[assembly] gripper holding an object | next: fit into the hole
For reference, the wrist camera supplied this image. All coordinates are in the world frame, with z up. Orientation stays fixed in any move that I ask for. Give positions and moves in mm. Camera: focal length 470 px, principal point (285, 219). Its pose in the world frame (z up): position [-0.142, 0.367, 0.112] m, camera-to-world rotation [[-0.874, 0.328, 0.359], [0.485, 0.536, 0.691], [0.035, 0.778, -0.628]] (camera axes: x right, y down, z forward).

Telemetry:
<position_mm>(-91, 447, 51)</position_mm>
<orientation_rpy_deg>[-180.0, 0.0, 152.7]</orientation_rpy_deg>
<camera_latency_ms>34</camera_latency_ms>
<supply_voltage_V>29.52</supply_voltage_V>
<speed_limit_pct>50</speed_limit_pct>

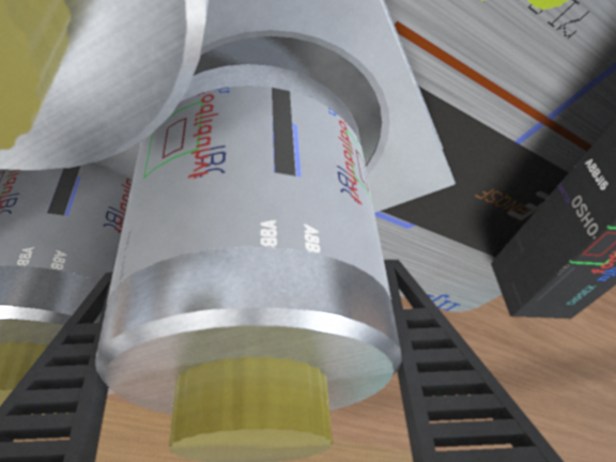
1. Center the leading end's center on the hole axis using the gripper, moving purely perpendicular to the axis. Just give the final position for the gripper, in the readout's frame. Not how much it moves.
(-97, 448, 51)
